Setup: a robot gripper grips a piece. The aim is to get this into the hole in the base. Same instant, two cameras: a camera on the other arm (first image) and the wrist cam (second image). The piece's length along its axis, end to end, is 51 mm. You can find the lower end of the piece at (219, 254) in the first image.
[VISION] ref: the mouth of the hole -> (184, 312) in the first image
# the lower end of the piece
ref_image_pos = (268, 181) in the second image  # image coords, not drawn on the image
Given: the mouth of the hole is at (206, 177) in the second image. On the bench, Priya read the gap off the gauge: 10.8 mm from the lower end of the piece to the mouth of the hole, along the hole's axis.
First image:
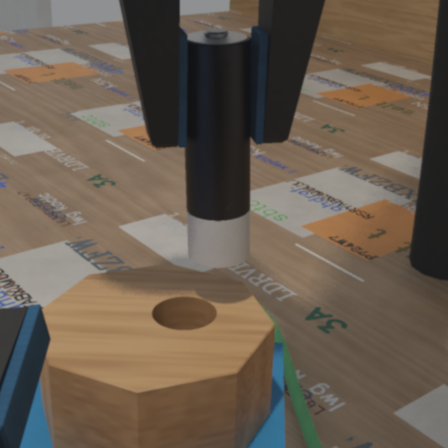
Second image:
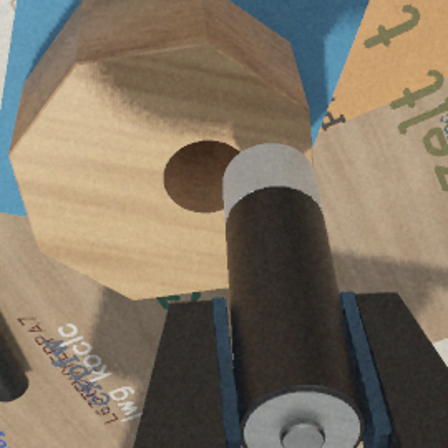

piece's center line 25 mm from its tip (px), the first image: (217, 152)
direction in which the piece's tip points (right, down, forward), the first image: [-0.02, 0.91, 0.42]
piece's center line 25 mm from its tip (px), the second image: (282, 286)
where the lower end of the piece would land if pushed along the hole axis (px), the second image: (261, 144)
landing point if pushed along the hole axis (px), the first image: (217, 295)
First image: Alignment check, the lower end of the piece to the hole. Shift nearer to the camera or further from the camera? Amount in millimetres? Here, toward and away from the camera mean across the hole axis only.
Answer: 7.9 mm nearer
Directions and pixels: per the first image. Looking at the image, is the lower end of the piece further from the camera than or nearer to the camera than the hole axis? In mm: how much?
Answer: 7.9 mm further
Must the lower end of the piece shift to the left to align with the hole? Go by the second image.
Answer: yes
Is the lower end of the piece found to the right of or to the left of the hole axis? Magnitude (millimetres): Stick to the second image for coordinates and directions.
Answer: 9.8 mm right
